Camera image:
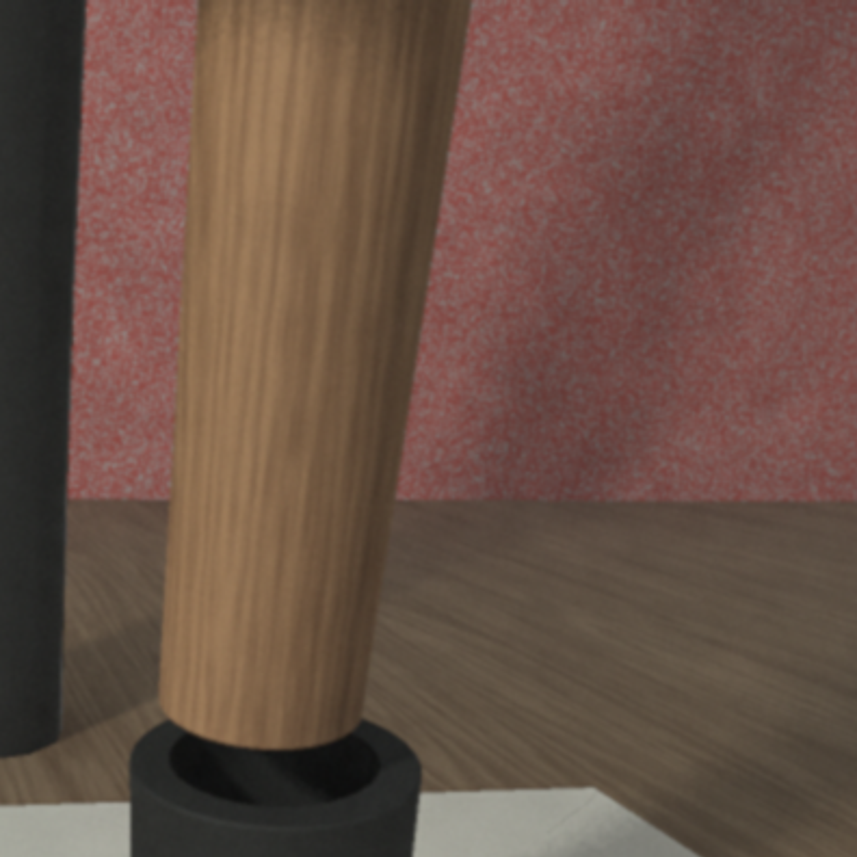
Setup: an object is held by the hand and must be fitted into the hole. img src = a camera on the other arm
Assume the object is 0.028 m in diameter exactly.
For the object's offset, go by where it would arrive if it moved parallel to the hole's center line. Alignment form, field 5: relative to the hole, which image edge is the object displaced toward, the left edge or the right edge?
Left edge

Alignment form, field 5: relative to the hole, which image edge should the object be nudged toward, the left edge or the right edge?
Right edge

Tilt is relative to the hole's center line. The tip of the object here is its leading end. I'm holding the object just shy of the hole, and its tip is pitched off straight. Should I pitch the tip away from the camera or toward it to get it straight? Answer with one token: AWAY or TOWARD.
TOWARD

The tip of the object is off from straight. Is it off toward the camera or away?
away

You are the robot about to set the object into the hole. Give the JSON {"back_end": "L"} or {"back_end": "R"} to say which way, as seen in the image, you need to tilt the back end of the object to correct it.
{"back_end": "L"}

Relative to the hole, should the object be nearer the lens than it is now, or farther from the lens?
Farther
